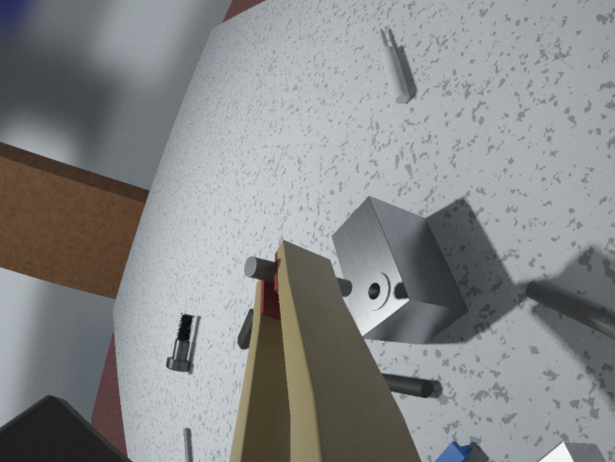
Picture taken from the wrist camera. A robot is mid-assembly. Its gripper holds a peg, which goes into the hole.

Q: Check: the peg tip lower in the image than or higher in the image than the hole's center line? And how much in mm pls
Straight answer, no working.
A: 2 mm lower
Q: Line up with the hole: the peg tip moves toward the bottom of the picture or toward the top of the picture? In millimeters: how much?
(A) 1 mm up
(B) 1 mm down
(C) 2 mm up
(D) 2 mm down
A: C
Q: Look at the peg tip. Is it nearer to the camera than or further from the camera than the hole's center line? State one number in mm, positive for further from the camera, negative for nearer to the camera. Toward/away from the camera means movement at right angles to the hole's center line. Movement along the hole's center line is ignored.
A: -2
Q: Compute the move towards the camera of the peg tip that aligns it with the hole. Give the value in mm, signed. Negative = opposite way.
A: -2
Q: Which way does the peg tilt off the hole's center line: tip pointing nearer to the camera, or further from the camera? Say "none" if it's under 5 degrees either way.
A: further
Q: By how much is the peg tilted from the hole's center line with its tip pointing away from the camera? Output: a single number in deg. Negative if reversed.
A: +7.2
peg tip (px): (345, 288)
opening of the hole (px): (374, 291)
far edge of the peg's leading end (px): (339, 287)
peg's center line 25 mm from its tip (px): (303, 279)
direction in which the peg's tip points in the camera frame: [0.79, 0.30, 0.53]
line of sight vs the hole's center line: 47.4 degrees
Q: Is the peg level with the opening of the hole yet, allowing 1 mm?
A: no
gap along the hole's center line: 19 mm
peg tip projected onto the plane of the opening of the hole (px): (376, 294)
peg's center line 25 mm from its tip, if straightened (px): (299, 278)
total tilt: 7.2 degrees
